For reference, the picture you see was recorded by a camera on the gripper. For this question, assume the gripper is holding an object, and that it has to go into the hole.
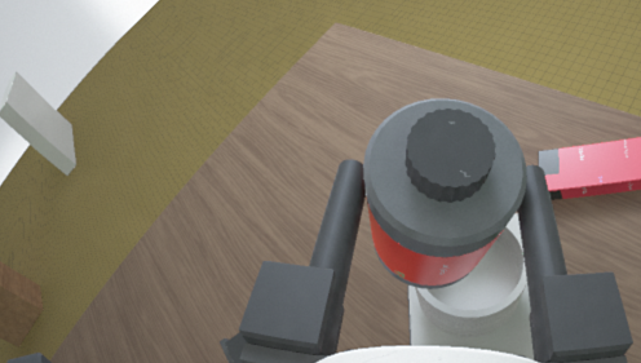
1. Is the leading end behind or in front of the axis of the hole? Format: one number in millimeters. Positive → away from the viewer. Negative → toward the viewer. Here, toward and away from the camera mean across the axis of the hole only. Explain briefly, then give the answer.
Leading end at (428, 235), hole at (470, 260)
Gap along the axis ≈ 34.8 mm
Pushed straight in, it lands at (432, 262)
Its miss has a component of 0.8 px toward the viewer
Scale that way ≈ 1.67 px/mm
Offset = 0.8 / 1.67 = 0.5 mm
=> -0.5

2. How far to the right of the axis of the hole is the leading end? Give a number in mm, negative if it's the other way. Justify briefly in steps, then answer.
Leading end at (428, 235), hole at (470, 260)
Gap along the axis ≈ 34.8 mm
Pushed straight in, it lands at (432, 262)
Its miss has a component of 38.2 px to the left
Scale that way ≈ 1.86 px/mm
Offset = 38.2 / 1.86 = 20.5 mm
=> -20.5

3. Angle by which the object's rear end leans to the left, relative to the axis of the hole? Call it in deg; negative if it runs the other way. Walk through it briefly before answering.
Leading end at (428, 235)
50 mm back along its center line: (438, 197)
If it were straight, that would be at (421, 180)
The difference has a component of 16.9 px to the right
At about 2.66 px/mm, that's 16.9 / 2.66 = 6.4 mm
Its rear end leans asin(6.4 / 50) = 7° that way, so its leading end points to the left
=> -7

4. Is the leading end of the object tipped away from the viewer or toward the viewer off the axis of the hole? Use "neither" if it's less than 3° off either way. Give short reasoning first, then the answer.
If it were straight, the object would be seen about 26° from end-on
It's seen about 17° from end-on
Its rear end leans 26 - 17 = 9° toward the viewer, so its leading end points away from the viewer
=> Away

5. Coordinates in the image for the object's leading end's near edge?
(428, 285)

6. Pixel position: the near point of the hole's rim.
(473, 310)

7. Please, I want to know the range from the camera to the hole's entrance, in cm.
24.6 cm

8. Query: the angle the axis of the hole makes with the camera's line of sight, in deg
22

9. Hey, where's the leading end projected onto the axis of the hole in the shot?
(472, 233)

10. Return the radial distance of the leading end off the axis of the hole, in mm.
20.5
